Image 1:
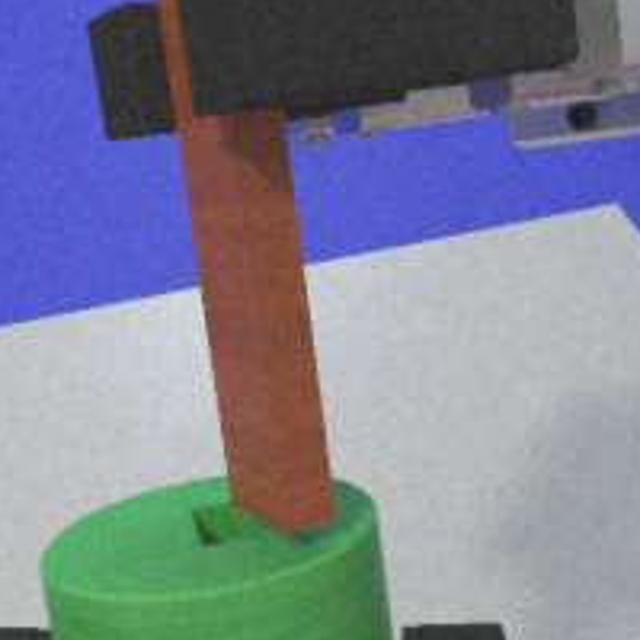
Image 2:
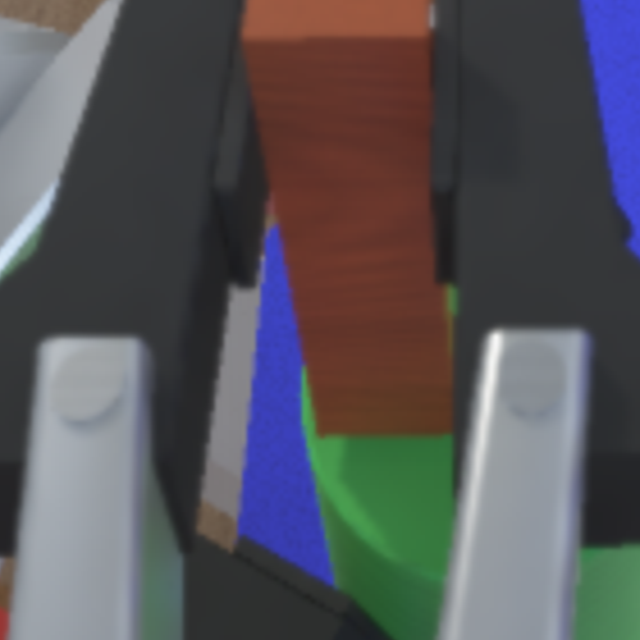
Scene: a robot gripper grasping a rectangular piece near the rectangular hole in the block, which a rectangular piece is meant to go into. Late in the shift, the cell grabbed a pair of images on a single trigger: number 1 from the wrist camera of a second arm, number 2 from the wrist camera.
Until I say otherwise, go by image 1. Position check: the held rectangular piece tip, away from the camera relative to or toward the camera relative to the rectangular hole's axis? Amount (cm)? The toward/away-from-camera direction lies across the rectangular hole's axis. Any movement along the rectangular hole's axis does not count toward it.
toward, 0.8 cm
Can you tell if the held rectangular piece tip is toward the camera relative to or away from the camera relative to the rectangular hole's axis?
toward
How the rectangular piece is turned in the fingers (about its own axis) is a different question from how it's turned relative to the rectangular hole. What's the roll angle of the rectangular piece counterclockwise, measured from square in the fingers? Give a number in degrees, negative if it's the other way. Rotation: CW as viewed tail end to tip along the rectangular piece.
0
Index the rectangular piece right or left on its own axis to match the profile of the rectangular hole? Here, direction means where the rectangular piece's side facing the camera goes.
left
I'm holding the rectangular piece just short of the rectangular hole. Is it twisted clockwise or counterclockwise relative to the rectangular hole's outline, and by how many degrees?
Counterclockwise, 17 degrees.
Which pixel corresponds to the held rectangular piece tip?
(282,511)
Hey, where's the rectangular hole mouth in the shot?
(223,521)
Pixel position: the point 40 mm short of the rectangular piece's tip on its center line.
(232,150)
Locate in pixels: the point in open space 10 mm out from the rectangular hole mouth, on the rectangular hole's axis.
(211,440)
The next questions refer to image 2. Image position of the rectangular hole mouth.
(487,385)
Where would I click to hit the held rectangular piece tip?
(387,404)
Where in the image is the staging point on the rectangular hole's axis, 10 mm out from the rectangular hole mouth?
(485,337)
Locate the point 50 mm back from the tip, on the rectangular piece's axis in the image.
(350,110)
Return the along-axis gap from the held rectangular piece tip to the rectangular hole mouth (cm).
0.3 cm
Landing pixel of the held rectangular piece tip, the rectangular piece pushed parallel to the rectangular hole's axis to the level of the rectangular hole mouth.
(389,417)
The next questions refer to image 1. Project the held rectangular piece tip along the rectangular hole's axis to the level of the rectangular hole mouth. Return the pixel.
(285,534)
